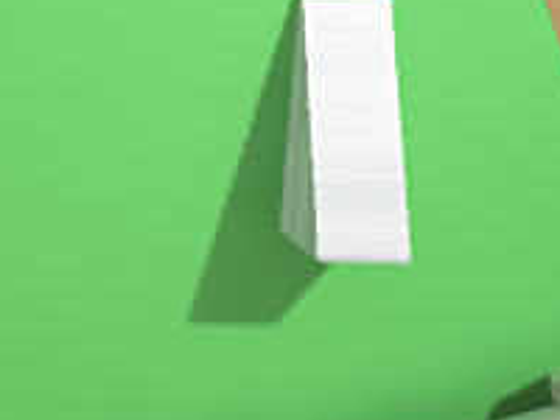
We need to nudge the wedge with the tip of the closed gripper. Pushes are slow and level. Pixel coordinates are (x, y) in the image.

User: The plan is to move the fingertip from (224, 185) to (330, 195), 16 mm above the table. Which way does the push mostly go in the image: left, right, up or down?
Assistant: right

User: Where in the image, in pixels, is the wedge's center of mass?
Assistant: (342, 153)

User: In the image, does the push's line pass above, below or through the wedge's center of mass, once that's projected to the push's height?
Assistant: Below it

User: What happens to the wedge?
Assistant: It slides, and turns counterclockwise by about 10° (seen from above).
